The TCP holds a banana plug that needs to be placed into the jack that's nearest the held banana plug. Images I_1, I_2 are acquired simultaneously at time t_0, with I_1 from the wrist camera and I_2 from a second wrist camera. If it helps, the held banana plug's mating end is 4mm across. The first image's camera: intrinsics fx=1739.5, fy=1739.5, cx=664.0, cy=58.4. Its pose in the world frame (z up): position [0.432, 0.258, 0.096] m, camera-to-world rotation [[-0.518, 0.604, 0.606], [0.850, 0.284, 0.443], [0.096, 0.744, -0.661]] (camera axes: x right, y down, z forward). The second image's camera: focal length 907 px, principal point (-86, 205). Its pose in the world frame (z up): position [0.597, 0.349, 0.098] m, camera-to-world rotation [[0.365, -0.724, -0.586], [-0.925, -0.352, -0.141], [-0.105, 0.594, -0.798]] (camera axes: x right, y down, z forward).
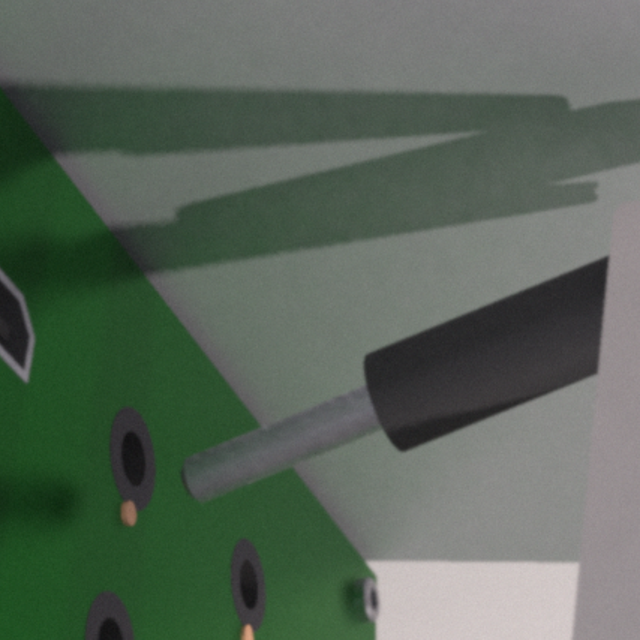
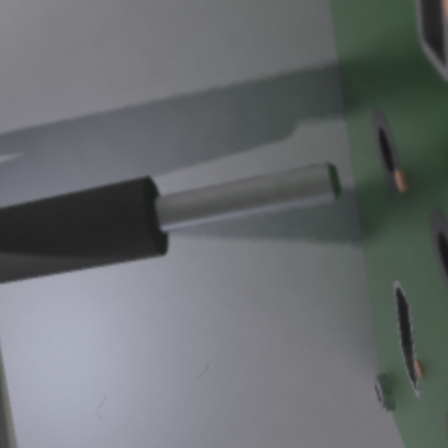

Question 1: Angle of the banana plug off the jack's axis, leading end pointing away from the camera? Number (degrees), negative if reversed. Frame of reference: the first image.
-1
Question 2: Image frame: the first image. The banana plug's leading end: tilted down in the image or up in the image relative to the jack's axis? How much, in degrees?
down, 11 degrees
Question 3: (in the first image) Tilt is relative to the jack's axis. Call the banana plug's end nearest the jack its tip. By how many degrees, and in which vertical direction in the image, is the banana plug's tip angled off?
11° down
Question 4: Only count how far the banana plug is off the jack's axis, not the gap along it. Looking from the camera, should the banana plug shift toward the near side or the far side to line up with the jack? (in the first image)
Far side
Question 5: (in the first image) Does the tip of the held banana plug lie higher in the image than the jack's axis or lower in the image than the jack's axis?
lower
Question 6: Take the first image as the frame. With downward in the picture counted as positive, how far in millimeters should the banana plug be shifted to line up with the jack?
-2.8 mm
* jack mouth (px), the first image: (132, 458)
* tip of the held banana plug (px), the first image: (189, 482)
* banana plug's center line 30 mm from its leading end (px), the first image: (518, 348)
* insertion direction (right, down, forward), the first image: [-0.98, 0.20, 0.09]
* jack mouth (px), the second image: (386, 150)
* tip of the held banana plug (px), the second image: (338, 180)
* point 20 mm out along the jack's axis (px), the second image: (180, 197)
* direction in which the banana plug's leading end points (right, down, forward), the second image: [0.86, -0.20, -0.47]
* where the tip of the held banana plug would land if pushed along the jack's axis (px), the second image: (396, 167)
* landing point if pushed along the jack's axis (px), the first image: (129, 493)
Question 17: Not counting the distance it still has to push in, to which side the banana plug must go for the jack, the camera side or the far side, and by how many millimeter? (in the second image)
To the far side, 2.7 mm.
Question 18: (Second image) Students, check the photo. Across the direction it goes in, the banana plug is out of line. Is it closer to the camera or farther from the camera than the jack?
Closer
